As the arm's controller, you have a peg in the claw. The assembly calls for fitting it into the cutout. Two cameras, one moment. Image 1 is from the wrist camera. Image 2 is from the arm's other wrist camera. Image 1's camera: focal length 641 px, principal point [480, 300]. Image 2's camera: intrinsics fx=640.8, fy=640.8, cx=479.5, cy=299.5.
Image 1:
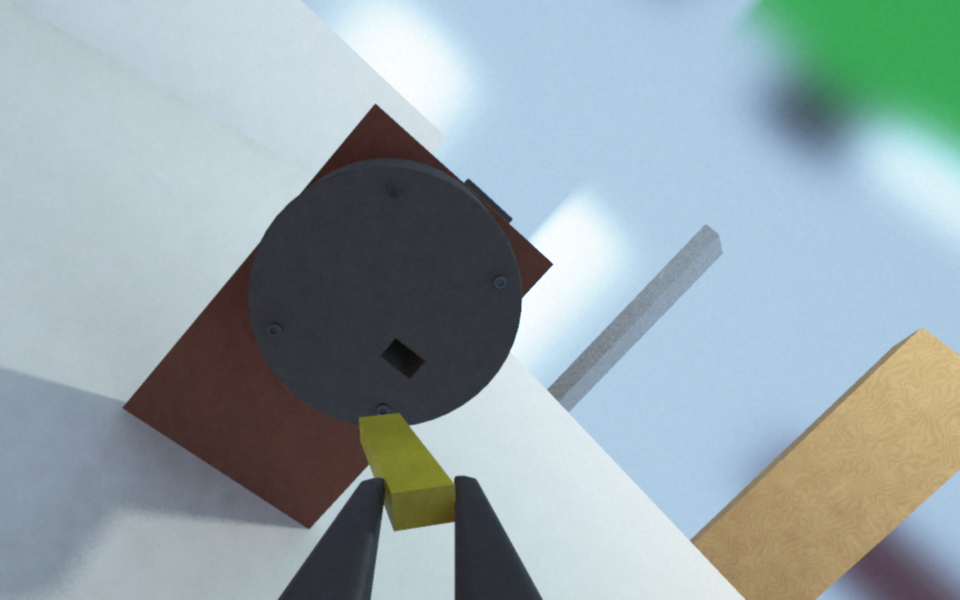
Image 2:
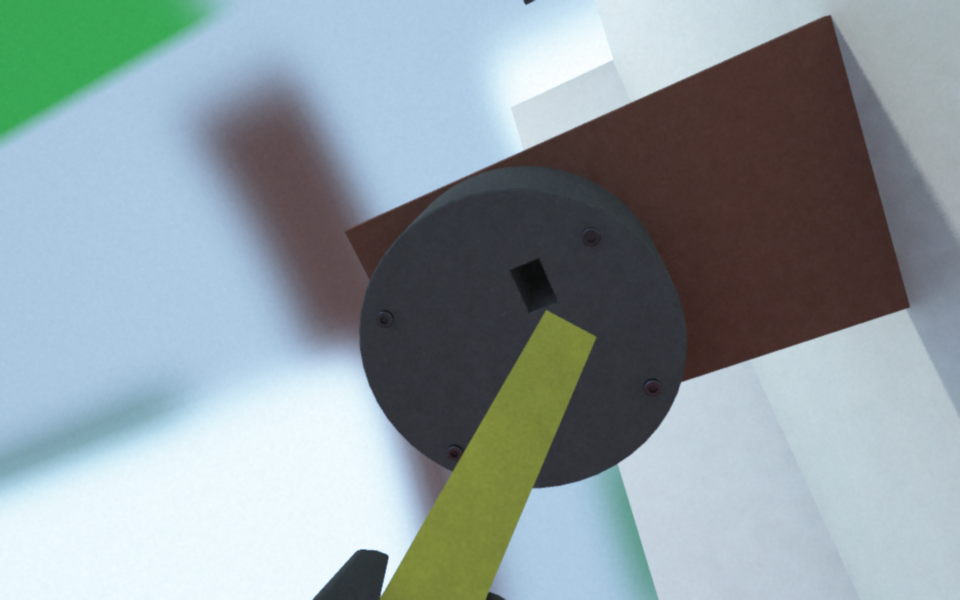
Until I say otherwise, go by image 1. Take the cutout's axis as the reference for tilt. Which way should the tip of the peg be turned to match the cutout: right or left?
Right
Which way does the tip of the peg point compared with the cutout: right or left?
Left
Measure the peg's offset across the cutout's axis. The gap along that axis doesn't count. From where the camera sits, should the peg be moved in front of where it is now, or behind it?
in front
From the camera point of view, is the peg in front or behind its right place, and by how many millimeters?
Behind, 6.4 mm
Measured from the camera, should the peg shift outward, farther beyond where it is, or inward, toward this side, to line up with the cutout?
Inward
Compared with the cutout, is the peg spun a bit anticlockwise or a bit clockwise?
anticlockwise
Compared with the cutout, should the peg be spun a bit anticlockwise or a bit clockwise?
clockwise
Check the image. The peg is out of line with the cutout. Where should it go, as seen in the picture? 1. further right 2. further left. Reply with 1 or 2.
1
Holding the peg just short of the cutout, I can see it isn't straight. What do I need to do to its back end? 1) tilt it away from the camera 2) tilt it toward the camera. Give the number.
1
